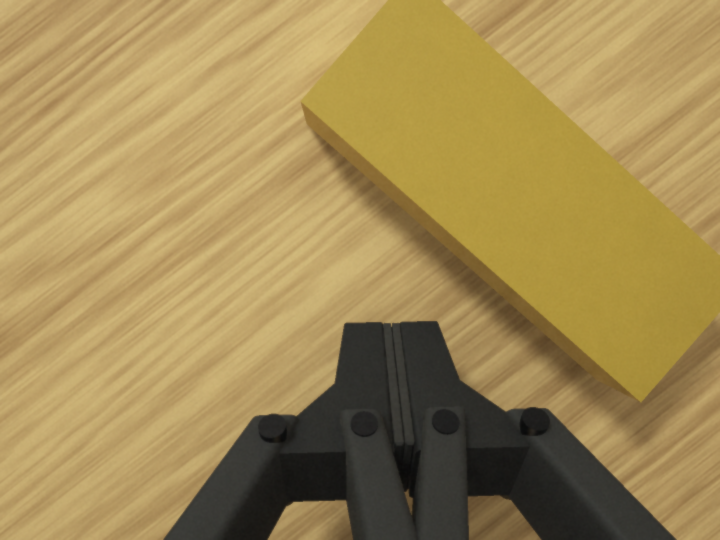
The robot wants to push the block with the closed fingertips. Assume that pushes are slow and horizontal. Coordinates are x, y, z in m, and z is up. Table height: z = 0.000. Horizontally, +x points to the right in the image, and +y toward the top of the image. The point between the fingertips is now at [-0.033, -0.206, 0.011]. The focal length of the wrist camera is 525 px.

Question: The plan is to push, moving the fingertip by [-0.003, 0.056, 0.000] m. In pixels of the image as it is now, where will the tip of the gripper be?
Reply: [375, 84]

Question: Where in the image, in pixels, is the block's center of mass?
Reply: [513, 197]

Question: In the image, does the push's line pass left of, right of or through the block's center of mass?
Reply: Left of it

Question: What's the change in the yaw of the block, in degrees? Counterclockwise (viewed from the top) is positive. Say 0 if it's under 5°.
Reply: -24

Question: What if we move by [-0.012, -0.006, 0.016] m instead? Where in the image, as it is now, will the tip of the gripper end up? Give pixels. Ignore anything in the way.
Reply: [334, 397]

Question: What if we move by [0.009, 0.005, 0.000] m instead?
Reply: [431, 326]
